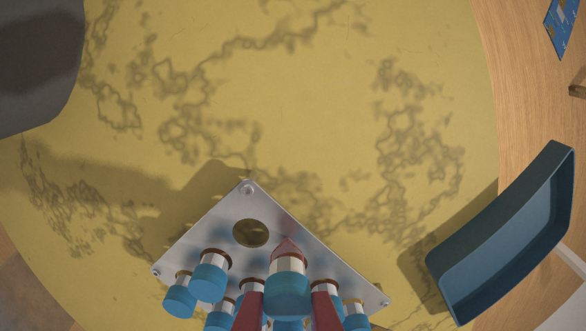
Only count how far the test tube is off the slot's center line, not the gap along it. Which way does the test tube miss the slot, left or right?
right
